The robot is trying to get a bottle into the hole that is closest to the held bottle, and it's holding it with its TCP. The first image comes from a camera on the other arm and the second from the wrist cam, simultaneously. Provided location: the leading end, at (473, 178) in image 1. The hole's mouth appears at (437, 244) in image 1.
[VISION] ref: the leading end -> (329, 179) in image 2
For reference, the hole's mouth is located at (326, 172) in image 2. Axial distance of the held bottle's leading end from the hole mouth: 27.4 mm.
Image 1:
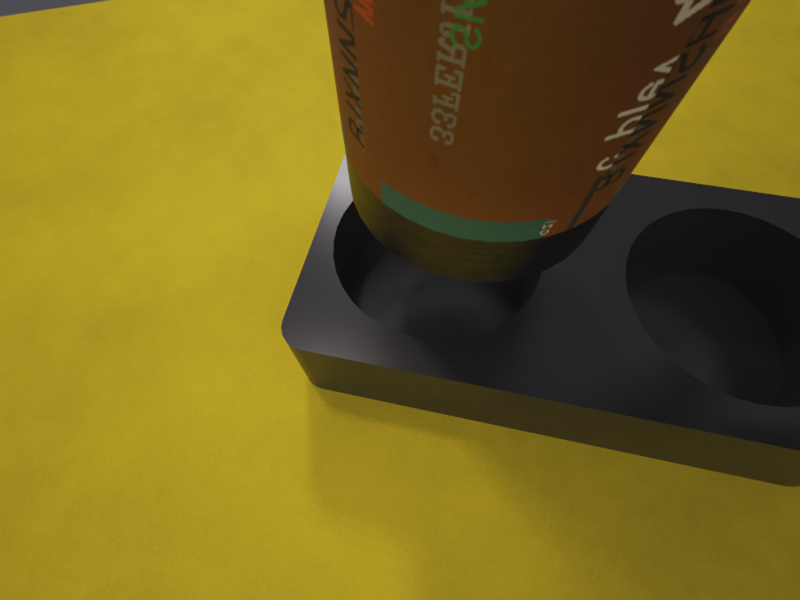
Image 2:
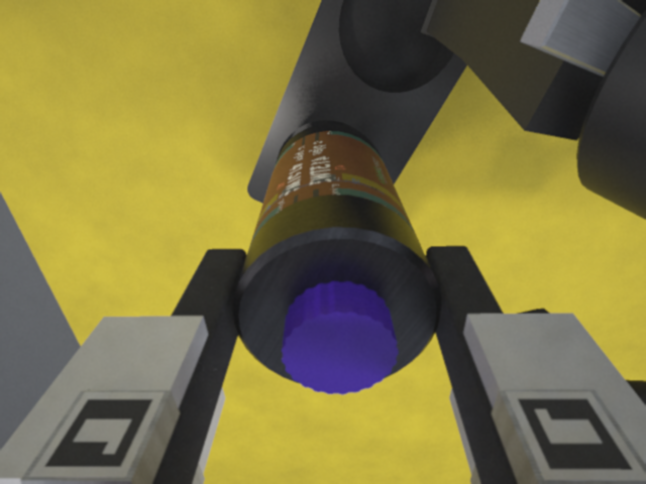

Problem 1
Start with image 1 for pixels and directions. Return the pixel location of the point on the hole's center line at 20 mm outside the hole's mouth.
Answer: (442, 197)
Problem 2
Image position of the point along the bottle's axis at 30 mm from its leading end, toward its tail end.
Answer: (500, 61)
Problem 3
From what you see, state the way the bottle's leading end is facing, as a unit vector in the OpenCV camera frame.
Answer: [-0.01, 0.44, 0.90]
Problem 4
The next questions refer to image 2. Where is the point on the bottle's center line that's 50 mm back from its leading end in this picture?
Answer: (331, 222)
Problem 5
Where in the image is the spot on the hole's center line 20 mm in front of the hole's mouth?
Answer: (325, 185)
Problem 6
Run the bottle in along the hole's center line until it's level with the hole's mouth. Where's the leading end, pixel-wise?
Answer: (330, 162)
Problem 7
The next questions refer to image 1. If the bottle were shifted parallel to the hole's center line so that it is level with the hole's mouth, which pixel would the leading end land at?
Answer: (460, 245)
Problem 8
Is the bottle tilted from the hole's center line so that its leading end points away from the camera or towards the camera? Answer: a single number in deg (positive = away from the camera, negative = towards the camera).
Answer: 2
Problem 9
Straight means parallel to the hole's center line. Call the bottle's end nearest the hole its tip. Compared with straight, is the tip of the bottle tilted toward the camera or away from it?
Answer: The tip is tilted 2° away from the camera.
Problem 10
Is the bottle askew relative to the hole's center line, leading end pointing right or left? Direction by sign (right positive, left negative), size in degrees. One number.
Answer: -1
